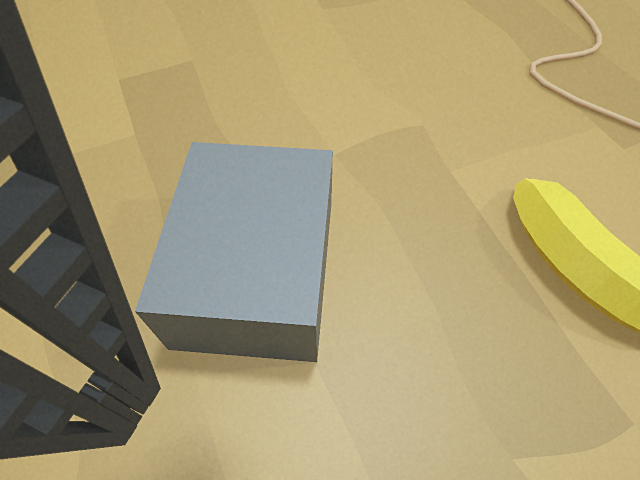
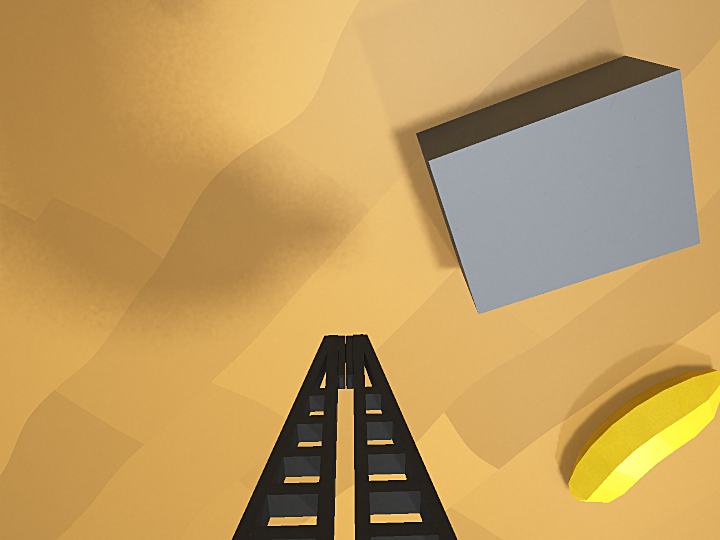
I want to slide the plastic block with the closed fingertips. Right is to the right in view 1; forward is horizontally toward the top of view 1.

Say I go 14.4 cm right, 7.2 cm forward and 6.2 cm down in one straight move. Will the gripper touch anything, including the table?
Yes
